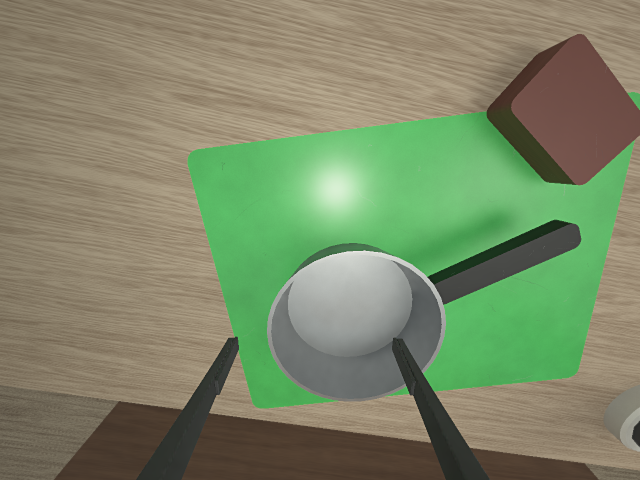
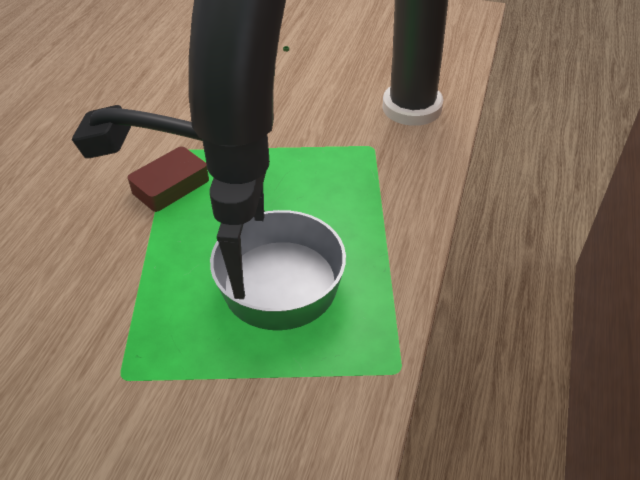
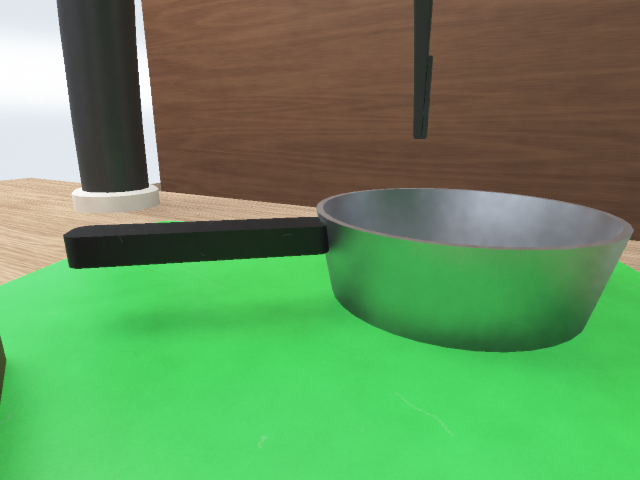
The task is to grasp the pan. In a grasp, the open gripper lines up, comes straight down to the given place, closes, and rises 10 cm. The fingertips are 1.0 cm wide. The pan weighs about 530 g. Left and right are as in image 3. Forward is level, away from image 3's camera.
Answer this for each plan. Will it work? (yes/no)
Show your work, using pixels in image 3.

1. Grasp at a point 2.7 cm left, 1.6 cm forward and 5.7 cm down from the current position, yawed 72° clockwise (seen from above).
Open fingertips: (430, 228) and (511, 294)
Their height above the table: 2.6 cm
Way in: a finger hits the pan at (514, 248).
Answer: no
